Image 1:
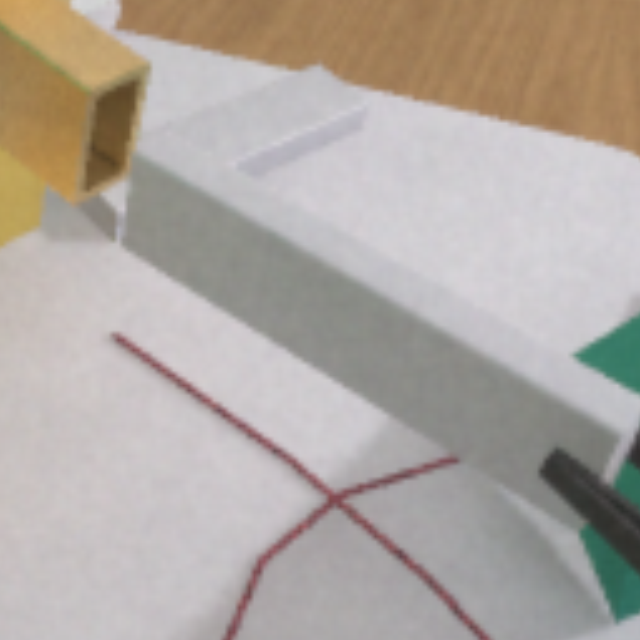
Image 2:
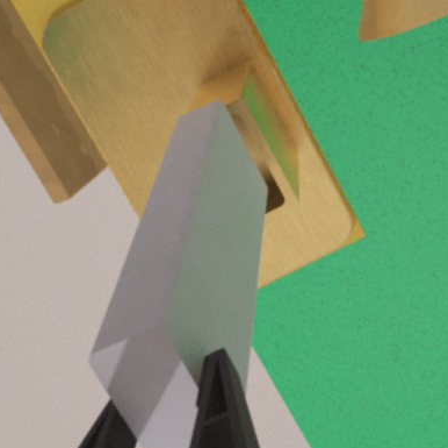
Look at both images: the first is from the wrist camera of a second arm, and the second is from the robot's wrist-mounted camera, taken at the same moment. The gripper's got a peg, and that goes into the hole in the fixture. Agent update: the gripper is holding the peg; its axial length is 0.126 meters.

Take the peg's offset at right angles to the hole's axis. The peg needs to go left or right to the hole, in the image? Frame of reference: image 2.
Right
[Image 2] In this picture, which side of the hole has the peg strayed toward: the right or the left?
It has strayed toward the left.
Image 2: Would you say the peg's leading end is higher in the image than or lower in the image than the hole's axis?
Higher
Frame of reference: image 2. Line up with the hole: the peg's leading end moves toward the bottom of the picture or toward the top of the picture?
Down
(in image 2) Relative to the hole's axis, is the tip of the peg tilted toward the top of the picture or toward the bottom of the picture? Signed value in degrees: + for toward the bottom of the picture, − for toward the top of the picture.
-6.1
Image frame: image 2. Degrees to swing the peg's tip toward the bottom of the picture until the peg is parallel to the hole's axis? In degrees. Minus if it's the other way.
6.1
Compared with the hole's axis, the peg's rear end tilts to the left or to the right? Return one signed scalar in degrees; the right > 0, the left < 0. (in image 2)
-1.1
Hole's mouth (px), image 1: (111, 135)
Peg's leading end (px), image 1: (145, 190)
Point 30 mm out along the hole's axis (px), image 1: (198, 202)
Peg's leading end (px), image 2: (222, 155)
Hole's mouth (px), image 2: (240, 169)
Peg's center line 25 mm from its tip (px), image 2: (215, 189)
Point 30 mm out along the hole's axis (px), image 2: (234, 198)
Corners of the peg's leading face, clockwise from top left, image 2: (173, 119), (220, 97), (269, 191), (224, 211)
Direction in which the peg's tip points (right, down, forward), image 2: [0.00, -0.39, 0.92]
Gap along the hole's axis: 14 mm
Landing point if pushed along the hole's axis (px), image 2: (225, 144)
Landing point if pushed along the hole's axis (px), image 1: (107, 161)
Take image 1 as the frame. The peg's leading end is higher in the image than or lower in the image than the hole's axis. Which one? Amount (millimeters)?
6 mm lower
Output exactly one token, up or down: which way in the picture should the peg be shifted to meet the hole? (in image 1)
up
